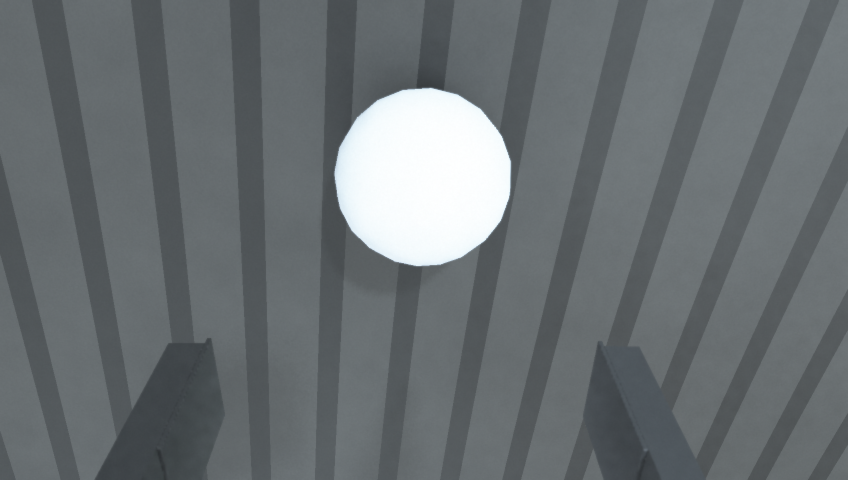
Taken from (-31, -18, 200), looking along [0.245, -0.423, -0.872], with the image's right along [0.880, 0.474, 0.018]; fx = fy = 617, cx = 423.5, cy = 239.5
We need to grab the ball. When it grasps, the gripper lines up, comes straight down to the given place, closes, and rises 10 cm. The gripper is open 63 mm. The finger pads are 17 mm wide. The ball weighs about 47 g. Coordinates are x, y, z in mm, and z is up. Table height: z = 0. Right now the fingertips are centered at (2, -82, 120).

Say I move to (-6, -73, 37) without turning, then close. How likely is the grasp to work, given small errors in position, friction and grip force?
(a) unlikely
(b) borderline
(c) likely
b

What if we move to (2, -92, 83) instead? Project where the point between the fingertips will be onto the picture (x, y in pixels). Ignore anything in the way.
(386, 298)

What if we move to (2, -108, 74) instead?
(359, 323)

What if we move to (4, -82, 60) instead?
(416, 221)

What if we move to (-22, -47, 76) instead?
(384, 65)

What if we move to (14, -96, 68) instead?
(425, 294)
